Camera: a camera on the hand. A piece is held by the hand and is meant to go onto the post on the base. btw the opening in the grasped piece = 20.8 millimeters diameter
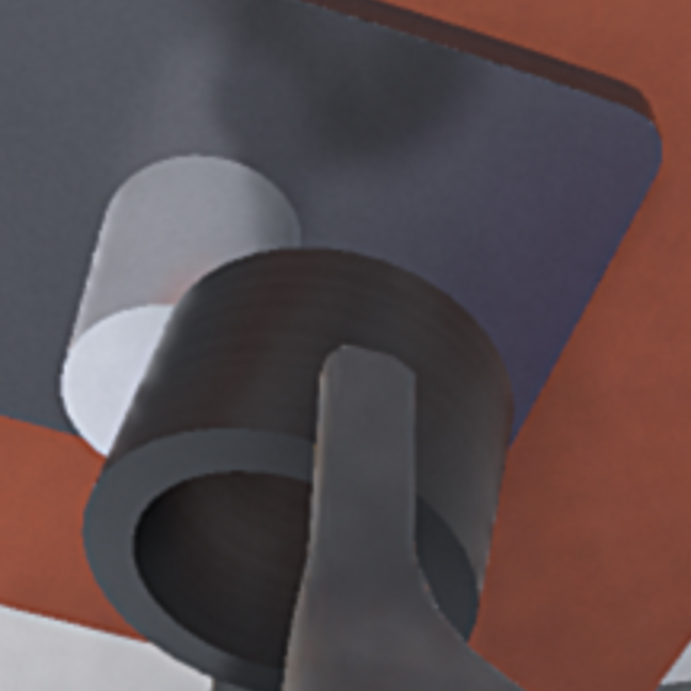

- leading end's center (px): (334, 390)
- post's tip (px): (174, 396)
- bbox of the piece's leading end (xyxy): [160, 244, 514, 516]
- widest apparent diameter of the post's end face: 226 px
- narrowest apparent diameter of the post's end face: 172 px
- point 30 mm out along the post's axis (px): (127, 675)
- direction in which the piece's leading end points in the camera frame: [0.19, -0.67, 0.71]
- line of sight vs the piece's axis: 44°
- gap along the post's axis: 5.3 mm
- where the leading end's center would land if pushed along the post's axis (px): (336, 349)
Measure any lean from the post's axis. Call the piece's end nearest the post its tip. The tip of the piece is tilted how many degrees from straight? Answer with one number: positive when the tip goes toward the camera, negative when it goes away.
+4°
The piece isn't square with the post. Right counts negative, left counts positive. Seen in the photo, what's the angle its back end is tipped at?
9°
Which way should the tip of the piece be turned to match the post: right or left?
Left
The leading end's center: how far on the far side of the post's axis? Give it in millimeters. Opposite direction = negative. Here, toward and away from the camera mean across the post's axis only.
-7.0
